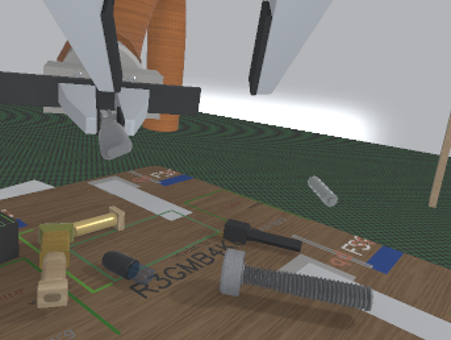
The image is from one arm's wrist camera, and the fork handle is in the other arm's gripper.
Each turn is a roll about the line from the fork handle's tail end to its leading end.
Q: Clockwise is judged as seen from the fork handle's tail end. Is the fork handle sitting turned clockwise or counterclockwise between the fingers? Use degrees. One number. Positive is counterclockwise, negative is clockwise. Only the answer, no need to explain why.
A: -25
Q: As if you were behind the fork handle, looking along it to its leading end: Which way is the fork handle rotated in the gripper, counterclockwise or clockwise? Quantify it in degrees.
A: Clockwise, 25°
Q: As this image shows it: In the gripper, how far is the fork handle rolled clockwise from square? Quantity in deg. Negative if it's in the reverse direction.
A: -25
